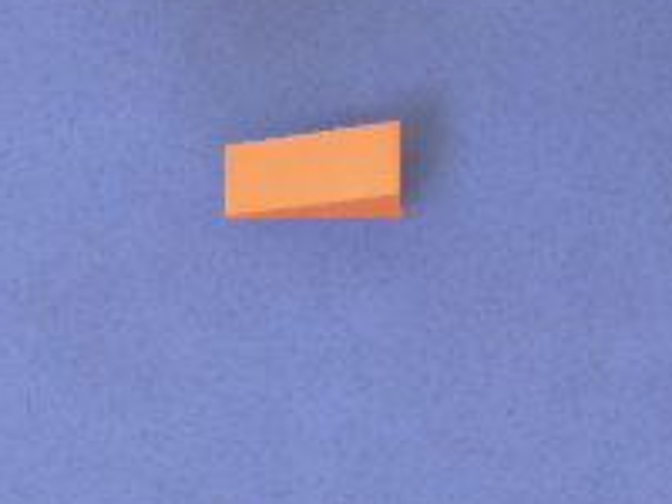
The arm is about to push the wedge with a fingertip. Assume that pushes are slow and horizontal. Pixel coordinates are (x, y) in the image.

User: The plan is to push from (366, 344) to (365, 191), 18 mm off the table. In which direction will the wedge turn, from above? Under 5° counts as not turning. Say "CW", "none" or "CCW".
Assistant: CCW
